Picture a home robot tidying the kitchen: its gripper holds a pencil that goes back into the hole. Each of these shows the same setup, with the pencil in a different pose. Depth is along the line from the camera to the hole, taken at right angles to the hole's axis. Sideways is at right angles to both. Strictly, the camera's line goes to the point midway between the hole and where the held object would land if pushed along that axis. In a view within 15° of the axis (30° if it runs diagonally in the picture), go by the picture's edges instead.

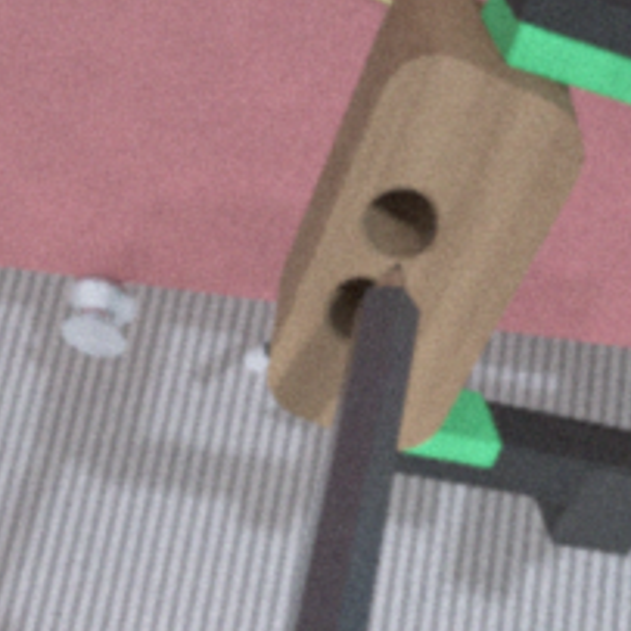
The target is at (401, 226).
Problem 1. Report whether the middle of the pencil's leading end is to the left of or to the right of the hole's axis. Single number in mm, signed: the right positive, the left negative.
-0.7
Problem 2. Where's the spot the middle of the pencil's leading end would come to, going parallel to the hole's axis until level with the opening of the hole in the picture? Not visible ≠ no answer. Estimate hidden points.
(397, 262)

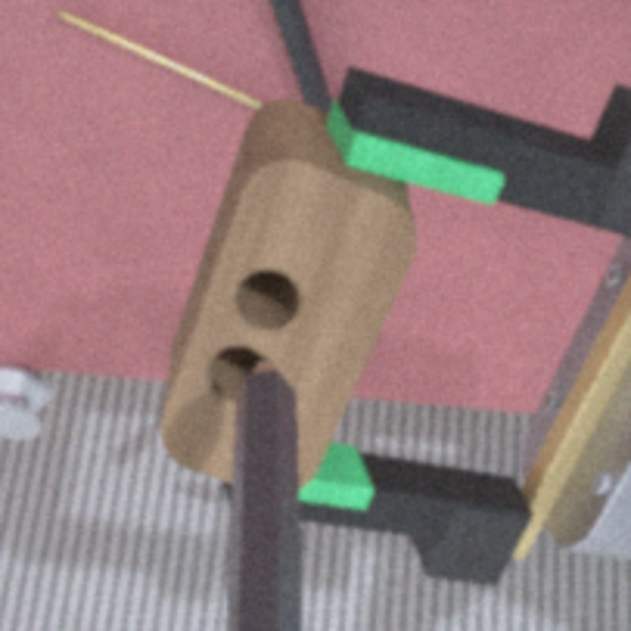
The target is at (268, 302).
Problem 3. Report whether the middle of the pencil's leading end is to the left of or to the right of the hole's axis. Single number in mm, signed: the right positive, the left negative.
-0.2
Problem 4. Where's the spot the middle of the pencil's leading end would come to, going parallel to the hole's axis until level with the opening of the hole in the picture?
(267, 302)

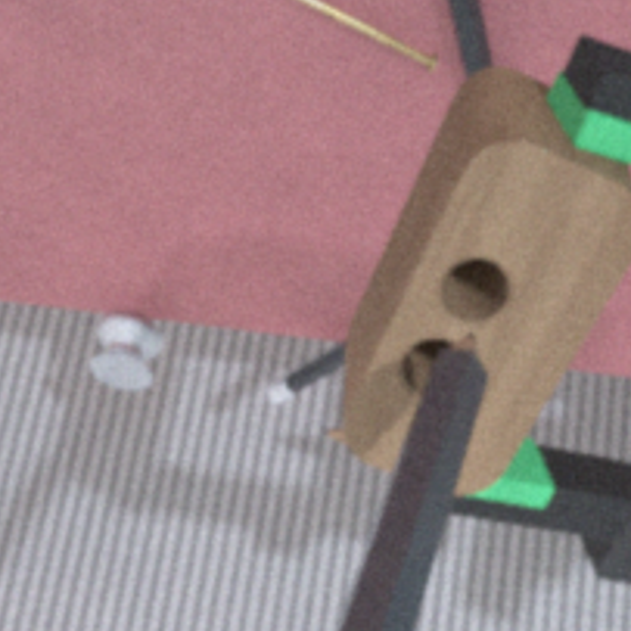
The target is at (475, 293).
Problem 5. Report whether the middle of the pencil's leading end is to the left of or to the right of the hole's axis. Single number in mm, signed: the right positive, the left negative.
-1.5
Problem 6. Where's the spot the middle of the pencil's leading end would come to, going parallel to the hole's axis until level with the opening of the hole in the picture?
(467, 306)

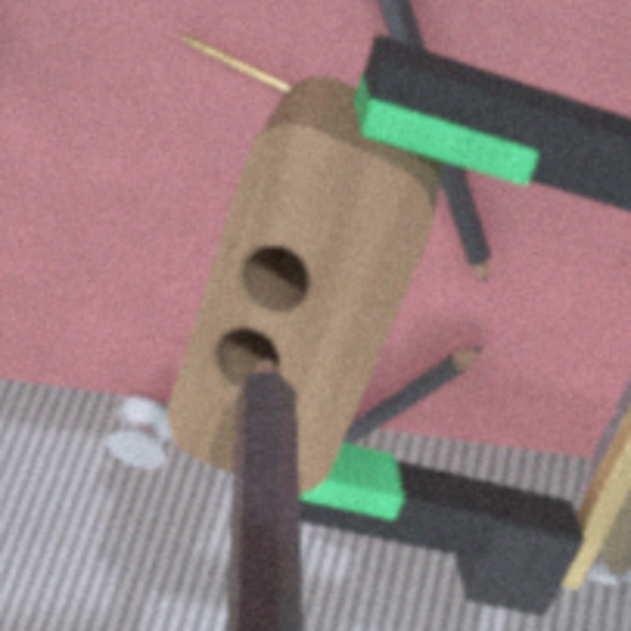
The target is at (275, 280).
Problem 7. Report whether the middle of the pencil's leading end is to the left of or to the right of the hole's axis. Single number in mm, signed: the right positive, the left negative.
+4.0
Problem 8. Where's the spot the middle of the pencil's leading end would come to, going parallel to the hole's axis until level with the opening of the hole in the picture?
(277, 333)

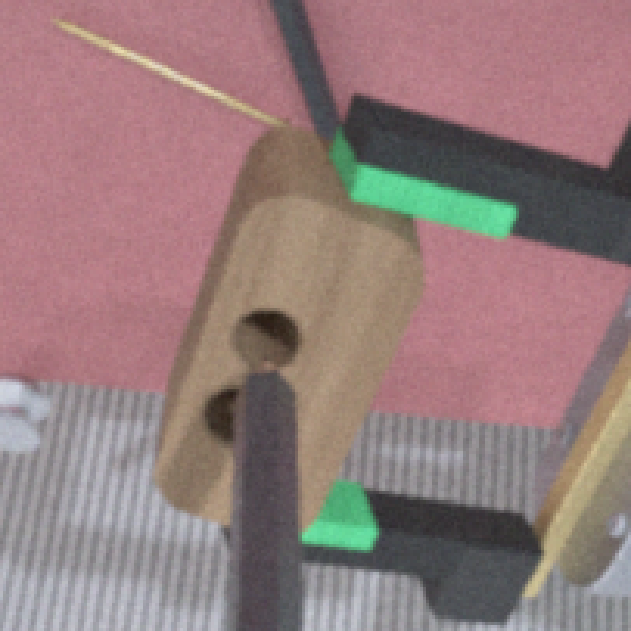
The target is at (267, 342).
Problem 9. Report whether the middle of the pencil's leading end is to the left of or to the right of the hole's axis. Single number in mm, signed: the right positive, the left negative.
-0.1
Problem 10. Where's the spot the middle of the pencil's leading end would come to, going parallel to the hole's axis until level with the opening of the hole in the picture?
(266, 342)

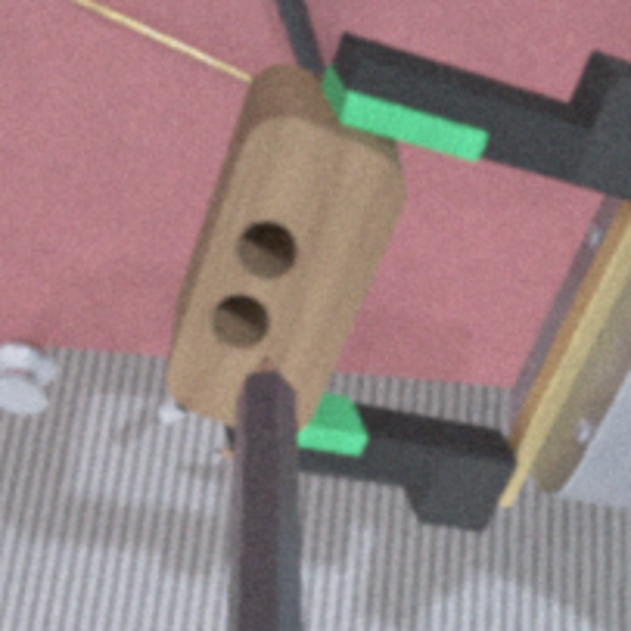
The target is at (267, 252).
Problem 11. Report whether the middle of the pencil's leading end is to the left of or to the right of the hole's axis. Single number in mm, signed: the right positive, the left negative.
0.0
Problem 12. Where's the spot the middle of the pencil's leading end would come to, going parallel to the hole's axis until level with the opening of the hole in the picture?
(267, 252)

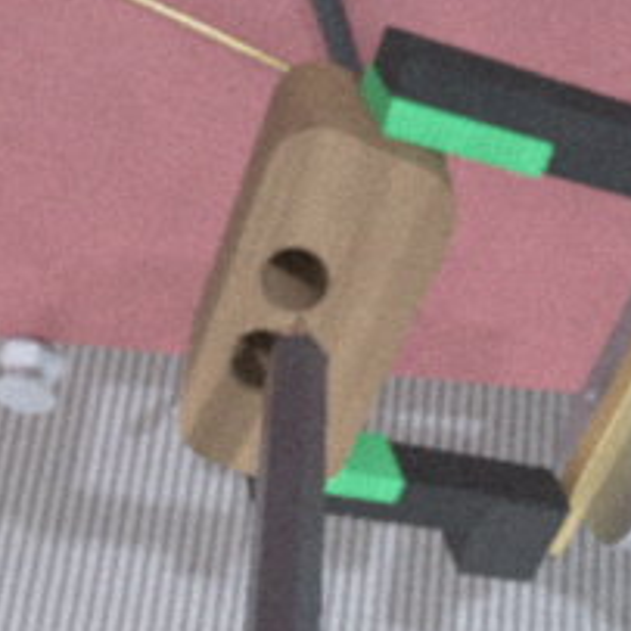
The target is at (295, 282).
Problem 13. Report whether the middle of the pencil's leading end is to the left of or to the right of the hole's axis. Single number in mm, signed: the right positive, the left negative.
+0.8
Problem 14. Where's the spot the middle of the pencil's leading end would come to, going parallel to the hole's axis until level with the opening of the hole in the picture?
(299, 295)
